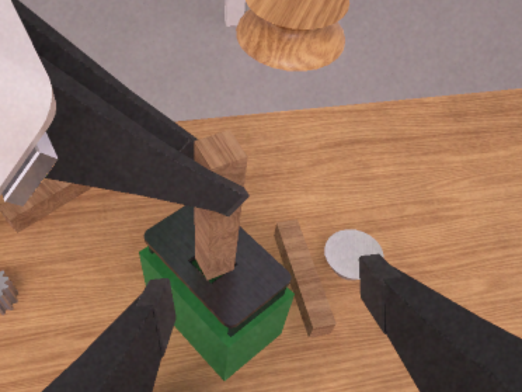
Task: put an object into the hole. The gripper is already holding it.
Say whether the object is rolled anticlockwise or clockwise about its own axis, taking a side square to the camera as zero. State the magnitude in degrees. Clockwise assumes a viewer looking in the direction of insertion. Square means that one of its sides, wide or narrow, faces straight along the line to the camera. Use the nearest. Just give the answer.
Anticlockwise, 29°
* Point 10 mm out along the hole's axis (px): (213, 253)
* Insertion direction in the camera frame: [-0.05, 0.49, 0.87]
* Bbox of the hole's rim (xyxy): [189, 243, 236, 282]
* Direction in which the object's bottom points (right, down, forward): [-0.06, 0.49, 0.87]
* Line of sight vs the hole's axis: 32°

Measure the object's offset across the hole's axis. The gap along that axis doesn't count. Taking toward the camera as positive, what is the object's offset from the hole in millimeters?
1.6 mm

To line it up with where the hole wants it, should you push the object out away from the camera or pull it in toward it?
Push out
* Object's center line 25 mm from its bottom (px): (215, 240)
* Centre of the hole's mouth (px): (213, 262)

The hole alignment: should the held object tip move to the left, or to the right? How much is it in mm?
Left, 0.8 mm

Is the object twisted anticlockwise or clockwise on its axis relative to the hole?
Clockwise

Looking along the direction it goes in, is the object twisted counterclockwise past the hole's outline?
No.
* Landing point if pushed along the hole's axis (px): (214, 264)
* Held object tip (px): (214, 263)
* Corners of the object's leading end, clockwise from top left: (194, 257), (220, 247), (233, 269), (207, 280)

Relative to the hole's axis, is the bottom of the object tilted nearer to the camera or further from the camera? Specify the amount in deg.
Further, 1°
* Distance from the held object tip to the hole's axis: 1.8 mm
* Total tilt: 1°
